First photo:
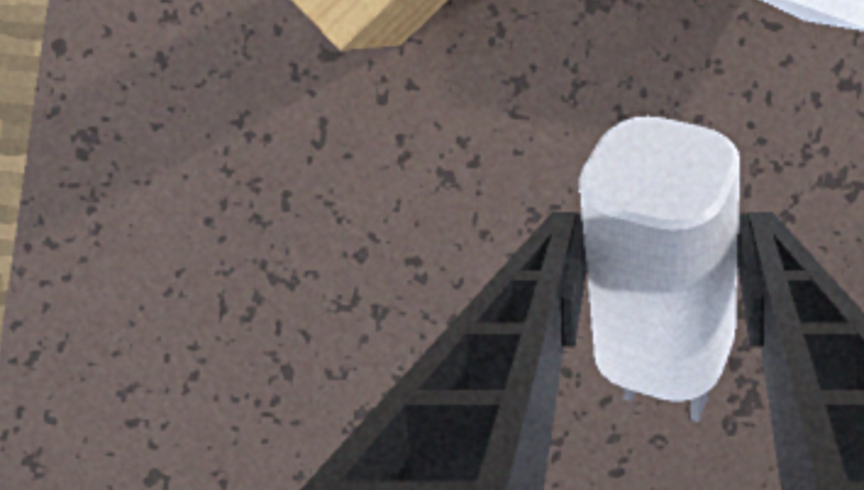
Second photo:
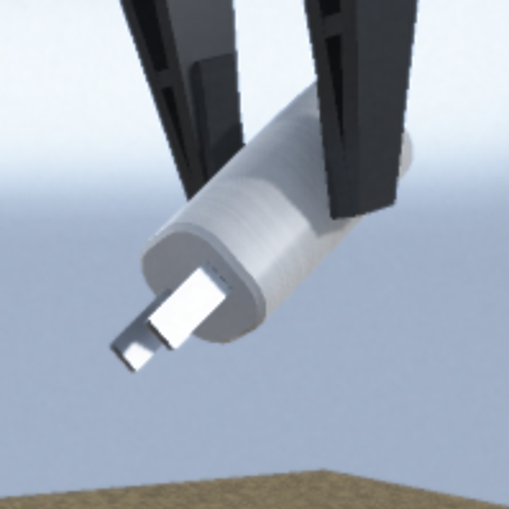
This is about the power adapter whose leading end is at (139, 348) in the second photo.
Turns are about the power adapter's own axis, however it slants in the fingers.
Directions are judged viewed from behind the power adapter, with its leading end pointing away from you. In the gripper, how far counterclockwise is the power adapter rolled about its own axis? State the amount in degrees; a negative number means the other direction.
-20

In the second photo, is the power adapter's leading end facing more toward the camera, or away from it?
Toward

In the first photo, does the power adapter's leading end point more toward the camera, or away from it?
Away

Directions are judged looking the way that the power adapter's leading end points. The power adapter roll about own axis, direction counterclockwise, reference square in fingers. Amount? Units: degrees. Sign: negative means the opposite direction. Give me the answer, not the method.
-20
